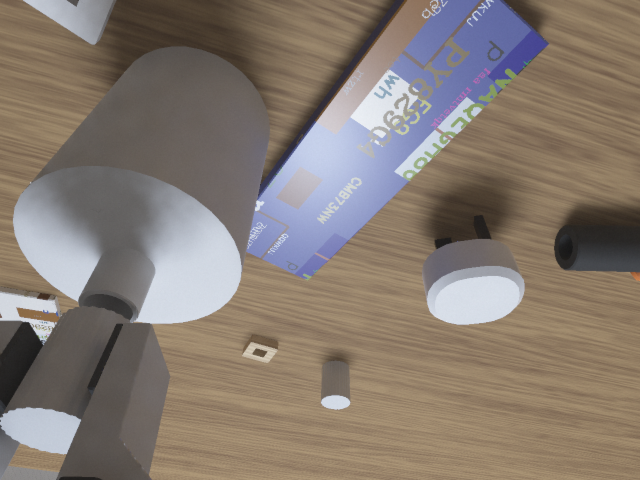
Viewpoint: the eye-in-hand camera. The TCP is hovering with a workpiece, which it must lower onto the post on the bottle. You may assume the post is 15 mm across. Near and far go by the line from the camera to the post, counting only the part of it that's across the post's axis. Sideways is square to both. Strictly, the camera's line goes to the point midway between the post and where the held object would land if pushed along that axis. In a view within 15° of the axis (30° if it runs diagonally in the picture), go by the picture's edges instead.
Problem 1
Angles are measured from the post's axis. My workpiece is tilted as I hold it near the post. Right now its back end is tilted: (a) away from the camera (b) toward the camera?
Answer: b

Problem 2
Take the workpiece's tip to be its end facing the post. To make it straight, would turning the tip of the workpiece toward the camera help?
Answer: Yes

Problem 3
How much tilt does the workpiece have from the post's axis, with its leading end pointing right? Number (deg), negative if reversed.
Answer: 1

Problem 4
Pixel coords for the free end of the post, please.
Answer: (108, 309)

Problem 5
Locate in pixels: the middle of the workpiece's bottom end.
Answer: (100, 332)

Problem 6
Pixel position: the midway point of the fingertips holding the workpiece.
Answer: (88, 350)

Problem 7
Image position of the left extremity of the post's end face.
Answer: (78, 299)

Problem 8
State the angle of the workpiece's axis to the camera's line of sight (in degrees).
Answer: 56

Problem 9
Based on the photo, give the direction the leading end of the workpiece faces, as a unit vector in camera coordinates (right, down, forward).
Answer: [0.01, -0.64, 0.76]

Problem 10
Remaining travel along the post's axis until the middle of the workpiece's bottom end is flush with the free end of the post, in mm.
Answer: 6 mm

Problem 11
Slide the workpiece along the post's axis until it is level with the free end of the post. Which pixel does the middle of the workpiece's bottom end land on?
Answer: (109, 312)

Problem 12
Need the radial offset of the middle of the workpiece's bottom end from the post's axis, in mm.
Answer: 1
